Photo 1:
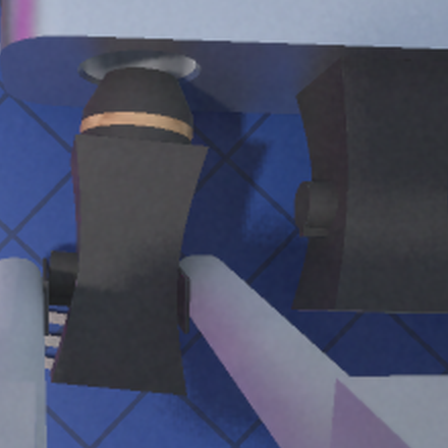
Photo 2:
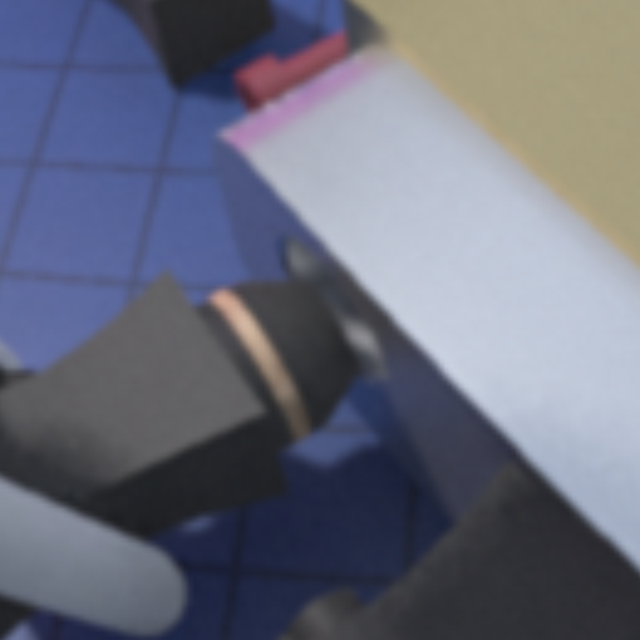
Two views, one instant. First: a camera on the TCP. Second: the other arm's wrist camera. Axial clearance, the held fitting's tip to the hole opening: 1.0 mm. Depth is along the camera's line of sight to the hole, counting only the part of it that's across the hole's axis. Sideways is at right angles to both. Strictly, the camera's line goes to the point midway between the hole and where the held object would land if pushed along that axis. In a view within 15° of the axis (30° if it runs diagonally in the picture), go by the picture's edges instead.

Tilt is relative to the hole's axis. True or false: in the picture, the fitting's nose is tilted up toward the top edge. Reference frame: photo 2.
False
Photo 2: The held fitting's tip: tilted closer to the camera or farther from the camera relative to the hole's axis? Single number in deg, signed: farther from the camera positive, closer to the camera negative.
-1
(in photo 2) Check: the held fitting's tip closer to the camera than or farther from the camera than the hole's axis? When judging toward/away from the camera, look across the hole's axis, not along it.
farther
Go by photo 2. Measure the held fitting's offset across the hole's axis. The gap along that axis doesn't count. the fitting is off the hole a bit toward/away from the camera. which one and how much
away, 1.6 mm
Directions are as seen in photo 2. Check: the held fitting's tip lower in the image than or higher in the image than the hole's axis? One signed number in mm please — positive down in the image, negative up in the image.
1.8
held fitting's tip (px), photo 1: (140, 80)
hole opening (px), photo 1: (138, 71)
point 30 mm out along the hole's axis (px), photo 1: (133, 222)
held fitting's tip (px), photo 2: (329, 328)
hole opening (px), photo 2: (330, 311)
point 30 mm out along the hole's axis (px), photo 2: (135, 434)
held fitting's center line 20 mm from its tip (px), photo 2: (196, 402)
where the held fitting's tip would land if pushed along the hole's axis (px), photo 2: (335, 324)
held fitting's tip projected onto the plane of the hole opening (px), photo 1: (140, 75)
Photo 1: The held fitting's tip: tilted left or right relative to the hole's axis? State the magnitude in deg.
3 degrees right
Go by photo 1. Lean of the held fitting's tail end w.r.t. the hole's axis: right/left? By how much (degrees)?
3 degrees left
